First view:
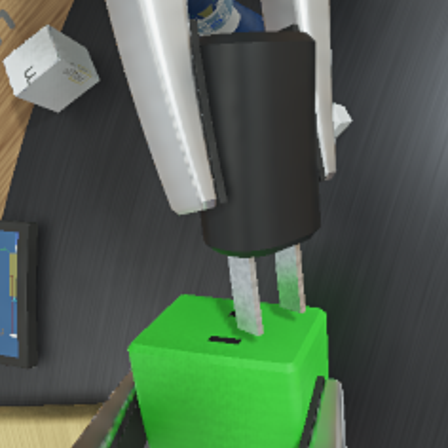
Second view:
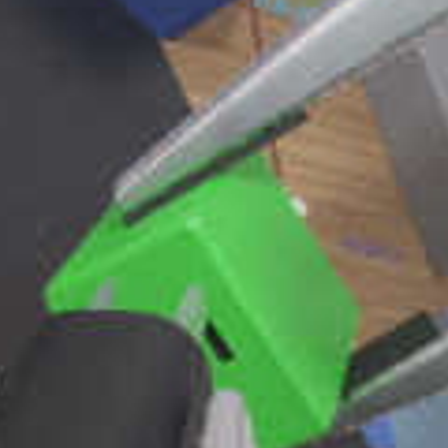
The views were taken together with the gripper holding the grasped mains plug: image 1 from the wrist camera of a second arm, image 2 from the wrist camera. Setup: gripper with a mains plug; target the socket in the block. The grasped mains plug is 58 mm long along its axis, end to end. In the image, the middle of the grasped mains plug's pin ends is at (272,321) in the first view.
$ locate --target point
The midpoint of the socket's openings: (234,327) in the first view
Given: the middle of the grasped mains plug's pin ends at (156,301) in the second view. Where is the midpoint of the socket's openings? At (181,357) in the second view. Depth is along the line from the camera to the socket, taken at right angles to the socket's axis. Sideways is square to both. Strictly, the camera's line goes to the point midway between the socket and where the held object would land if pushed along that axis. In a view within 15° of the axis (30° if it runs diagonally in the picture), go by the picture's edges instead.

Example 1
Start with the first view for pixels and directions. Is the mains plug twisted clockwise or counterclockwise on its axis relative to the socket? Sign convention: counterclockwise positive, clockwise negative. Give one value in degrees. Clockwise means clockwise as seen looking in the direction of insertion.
-28
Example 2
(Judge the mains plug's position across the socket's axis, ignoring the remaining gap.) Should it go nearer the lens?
No
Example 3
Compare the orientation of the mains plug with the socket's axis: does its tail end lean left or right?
Left
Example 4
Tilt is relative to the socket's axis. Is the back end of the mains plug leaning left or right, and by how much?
Left, 3°
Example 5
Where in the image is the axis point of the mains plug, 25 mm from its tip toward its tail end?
(260,203)
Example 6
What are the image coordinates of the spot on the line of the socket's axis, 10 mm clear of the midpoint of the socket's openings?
(231,284)
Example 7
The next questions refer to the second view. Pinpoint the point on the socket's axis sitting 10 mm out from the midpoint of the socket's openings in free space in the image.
(163,391)
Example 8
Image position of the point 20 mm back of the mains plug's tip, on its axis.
(119,378)
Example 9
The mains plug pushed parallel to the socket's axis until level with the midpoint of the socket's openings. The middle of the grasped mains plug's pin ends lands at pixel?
(164,287)
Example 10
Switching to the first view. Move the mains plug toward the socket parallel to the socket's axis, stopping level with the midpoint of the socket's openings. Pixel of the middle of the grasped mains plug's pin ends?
(273,340)
